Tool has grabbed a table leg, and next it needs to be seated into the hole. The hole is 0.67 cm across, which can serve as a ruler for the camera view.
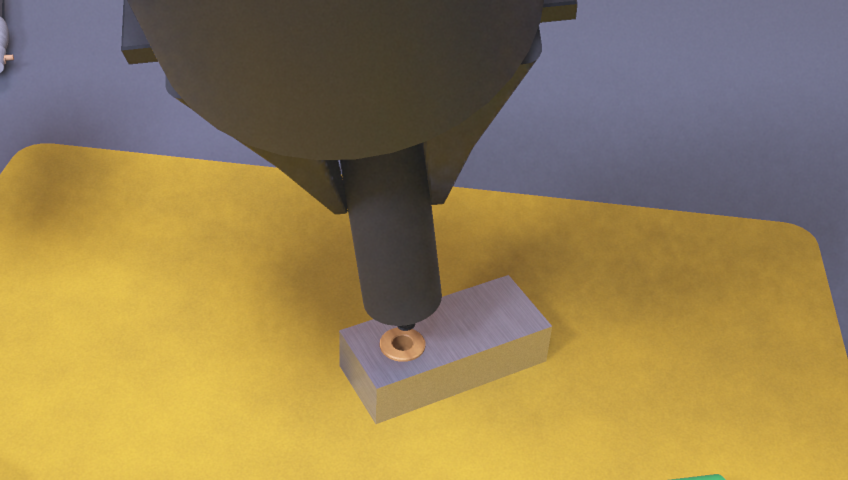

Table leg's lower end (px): (406, 324)
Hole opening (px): (402, 342)
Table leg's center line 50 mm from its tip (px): (388, 198)
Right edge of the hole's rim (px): (413, 342)
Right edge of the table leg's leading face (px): (415, 324)
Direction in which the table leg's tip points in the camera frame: [0.09, 0.76, 0.64]
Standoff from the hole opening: 9.0 mm
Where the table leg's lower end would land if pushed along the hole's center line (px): (405, 345)

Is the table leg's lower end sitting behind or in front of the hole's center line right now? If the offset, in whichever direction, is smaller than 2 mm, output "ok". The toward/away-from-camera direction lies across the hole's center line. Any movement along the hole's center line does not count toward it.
ok

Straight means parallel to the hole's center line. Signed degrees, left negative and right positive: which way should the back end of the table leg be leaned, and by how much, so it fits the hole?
+8°

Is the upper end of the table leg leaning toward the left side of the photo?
Yes
